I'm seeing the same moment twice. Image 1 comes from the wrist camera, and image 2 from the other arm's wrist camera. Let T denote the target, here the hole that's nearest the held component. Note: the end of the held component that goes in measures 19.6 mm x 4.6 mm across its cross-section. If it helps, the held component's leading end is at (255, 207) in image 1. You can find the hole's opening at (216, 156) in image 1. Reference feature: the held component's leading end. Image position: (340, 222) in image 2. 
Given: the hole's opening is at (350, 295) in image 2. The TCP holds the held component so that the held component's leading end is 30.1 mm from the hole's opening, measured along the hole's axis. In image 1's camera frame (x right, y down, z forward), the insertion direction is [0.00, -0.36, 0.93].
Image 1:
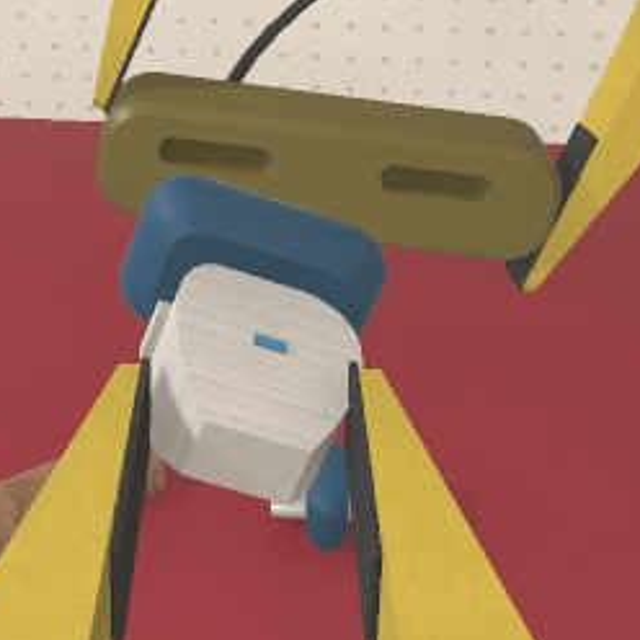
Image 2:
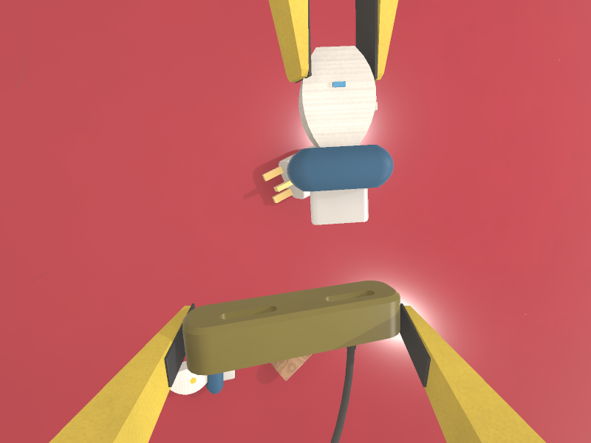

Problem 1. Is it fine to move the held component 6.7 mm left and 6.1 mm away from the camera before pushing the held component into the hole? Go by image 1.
No. Tilt the held component's tail end 2° towards the camera, pivoting on its tip. Roll it 12° counterclockwise, as seen from its tail end. Then make that move, and guide it straight in.
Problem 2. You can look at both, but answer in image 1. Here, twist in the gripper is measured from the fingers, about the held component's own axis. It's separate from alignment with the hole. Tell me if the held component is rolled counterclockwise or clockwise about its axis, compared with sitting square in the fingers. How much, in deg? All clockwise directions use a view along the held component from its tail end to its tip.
19° clockwise
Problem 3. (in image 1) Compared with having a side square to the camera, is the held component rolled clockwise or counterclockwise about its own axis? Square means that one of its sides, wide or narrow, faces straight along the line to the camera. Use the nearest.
Clockwise
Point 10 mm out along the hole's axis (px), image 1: (213, 181)
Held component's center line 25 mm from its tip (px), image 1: (251, 302)
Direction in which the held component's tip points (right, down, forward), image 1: [0.01, -0.40, 0.92]
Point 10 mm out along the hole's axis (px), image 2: (349, 270)
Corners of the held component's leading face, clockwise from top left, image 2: (312, 223), (364, 219), (368, 221), (314, 225)
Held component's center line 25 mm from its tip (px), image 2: (337, 147)
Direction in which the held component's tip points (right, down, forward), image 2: [0.06, 0.99, 0.15]
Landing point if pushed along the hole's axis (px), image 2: (342, 305)
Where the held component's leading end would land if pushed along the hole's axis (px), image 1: (257, 126)
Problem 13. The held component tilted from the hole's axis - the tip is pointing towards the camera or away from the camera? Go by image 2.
Towards
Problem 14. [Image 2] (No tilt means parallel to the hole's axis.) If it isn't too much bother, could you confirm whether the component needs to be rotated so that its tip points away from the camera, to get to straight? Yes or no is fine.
Yes
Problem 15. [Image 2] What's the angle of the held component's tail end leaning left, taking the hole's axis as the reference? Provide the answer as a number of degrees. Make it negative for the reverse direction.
1
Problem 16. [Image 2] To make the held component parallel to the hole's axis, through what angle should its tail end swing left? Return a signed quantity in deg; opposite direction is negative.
-1
